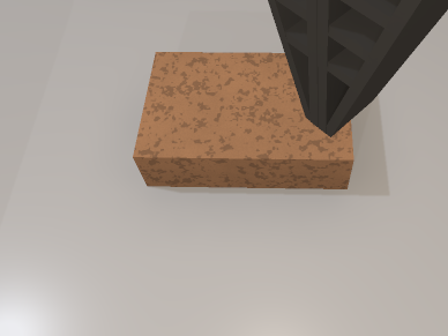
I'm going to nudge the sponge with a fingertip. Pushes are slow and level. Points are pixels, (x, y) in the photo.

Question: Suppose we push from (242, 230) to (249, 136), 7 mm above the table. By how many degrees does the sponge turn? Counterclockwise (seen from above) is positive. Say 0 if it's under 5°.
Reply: 0
